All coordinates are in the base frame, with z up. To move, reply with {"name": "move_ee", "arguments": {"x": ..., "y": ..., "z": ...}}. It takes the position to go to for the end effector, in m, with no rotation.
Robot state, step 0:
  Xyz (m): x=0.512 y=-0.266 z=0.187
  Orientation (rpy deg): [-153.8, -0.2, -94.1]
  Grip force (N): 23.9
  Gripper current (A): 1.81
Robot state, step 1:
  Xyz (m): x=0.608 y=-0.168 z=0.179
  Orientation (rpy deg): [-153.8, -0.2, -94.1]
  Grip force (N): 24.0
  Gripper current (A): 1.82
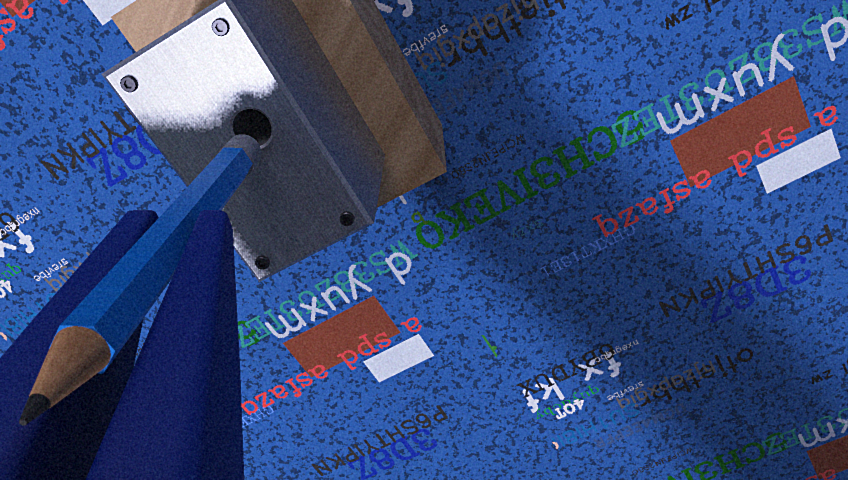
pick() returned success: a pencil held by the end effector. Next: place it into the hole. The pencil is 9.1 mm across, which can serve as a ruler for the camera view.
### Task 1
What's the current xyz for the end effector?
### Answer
x=0.608 y=-0.168 z=0.179

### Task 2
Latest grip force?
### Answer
24.0 N

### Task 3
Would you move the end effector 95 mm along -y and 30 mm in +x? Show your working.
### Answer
Now at x=0.608 y=-0.168 z=0.179
Move by x=0.030 y=-0.095 z=0.000
x: 0.608 + 0.030 = 0.638
y: -0.168 - 0.095 = -0.263
z: 0.179 + 0.000 = 0.179
Answer: {"name": "move_ee", "arguments": {"x": 0.638, "y": -0.263, "z": 0.179}}
